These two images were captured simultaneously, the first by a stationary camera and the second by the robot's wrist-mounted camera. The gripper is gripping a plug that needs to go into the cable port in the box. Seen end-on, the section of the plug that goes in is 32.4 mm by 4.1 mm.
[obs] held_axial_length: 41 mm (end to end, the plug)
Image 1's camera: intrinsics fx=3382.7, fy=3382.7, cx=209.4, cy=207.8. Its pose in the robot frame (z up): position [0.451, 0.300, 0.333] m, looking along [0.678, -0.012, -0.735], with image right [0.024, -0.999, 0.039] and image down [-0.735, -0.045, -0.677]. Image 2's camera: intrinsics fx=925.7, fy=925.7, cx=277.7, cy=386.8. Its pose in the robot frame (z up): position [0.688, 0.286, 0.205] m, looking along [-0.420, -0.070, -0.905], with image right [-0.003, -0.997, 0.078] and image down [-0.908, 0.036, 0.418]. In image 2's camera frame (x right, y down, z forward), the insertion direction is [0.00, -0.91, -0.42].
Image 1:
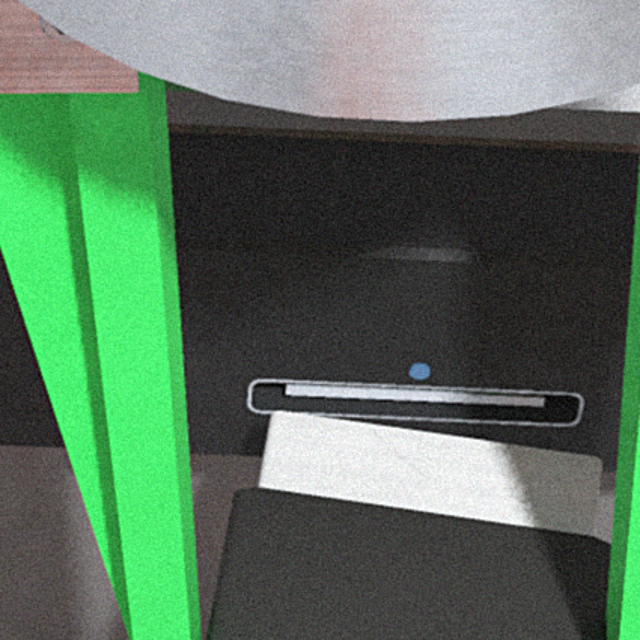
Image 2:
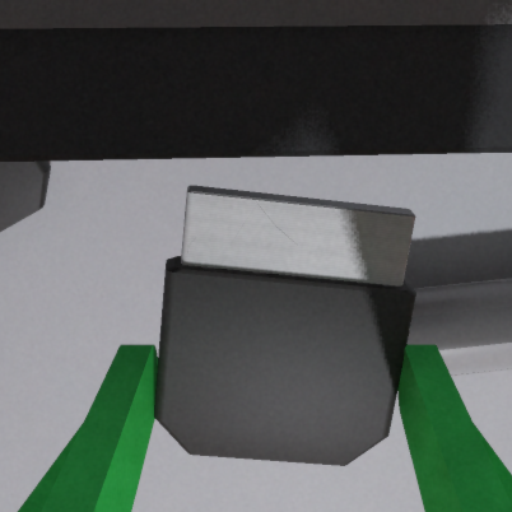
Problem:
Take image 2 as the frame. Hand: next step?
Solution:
Swing the plug's back end 7.4° to the right, pivoting on its leading end. Move the plug 1.8 mm to the left and 4.6 mm further from the camera. Then slide it straight in.
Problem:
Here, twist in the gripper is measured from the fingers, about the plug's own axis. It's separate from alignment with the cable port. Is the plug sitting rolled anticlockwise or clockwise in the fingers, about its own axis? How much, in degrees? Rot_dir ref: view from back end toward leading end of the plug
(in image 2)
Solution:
clockwise, 4.6°
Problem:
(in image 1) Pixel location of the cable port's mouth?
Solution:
(415, 402)
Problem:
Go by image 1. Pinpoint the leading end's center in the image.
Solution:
(434, 445)
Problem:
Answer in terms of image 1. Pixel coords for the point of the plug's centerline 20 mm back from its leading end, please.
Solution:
(411, 610)
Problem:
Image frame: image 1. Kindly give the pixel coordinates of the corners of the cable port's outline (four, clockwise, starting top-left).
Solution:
(252, 380), (581, 395), (576, 424), (250, 410)
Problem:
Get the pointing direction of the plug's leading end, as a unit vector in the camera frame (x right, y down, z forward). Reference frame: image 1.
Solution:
[0.15, -0.72, 0.68]
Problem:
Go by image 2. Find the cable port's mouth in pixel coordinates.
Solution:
(289, 127)
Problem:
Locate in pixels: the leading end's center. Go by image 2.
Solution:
(302, 199)
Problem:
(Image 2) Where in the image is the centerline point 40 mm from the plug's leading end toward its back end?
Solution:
(267, 449)
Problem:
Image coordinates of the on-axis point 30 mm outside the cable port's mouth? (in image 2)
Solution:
(289, 326)
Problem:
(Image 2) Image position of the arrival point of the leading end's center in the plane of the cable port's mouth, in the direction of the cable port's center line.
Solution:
(302, 132)
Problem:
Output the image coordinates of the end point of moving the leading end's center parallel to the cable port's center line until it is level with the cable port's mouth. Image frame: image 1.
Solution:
(433, 372)
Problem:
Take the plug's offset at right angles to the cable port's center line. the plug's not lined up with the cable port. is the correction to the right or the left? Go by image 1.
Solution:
to the left
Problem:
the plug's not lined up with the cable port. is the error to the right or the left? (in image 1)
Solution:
to the right
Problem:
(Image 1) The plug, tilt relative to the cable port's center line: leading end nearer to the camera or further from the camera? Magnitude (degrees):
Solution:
further, 0.9°
